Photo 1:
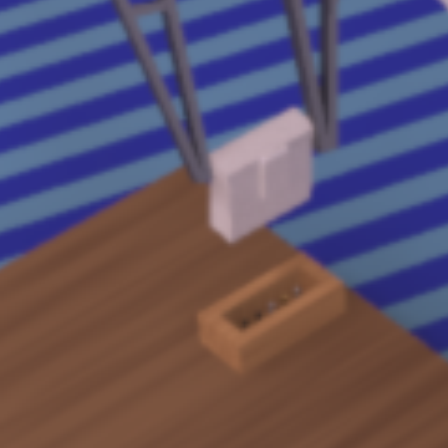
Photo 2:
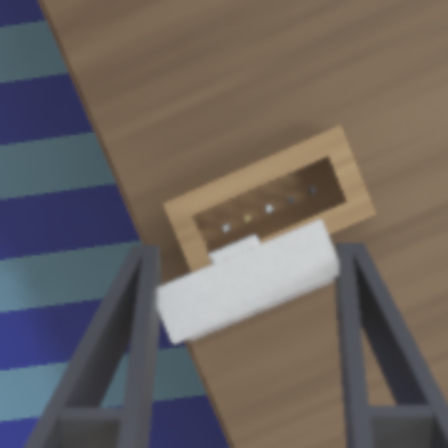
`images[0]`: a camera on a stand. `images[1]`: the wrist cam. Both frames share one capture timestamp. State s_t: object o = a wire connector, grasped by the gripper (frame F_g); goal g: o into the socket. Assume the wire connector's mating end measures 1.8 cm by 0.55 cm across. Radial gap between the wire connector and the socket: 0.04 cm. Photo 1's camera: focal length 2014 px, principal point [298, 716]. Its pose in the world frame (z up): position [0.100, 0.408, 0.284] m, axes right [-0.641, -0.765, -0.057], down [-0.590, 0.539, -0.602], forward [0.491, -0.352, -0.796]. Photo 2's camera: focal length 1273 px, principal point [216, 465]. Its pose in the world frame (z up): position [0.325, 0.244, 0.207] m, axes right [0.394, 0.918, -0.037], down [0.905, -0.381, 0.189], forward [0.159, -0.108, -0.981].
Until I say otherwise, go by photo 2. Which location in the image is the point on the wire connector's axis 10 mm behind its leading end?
[249, 284]
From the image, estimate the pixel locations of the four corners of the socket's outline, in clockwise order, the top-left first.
[191, 215], [328, 155], [347, 202], [211, 261]
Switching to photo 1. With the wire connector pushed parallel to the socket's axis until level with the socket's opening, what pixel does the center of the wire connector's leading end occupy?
[265, 263]
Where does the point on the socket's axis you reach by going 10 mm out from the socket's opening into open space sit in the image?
[267, 254]
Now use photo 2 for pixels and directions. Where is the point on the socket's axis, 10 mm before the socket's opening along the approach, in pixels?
[269, 208]
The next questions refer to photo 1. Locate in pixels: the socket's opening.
[271, 298]
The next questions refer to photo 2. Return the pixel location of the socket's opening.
[269, 208]
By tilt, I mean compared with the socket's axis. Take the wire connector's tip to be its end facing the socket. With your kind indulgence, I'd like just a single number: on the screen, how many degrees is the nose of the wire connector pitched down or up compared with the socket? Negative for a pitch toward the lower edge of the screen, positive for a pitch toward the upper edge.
-6°
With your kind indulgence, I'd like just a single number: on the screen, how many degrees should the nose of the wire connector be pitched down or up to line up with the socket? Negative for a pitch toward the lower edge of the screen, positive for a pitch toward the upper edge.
+6°
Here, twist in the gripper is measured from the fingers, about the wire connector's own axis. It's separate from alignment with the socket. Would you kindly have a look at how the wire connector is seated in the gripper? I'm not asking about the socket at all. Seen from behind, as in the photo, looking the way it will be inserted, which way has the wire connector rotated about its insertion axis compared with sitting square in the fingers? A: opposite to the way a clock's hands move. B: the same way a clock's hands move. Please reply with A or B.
A
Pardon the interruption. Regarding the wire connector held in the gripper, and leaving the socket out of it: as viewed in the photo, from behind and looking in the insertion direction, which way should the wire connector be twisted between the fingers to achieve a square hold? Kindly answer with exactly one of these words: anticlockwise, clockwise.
clockwise
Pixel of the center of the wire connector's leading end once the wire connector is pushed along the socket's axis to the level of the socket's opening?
[254, 284]
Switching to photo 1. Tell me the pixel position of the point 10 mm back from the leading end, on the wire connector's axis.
[261, 169]
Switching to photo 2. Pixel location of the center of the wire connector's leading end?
[254, 289]
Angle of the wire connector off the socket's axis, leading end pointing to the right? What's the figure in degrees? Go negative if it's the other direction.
3
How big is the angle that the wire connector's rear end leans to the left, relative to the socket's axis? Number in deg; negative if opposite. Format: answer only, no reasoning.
3
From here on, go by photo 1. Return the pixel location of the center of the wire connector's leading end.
[261, 212]
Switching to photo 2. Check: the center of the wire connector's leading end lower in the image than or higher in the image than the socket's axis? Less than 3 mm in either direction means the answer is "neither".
lower
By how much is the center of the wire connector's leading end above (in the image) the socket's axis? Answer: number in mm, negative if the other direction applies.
-9.4
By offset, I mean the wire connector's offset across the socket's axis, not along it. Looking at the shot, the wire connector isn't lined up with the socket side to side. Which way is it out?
Left
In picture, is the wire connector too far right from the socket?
No
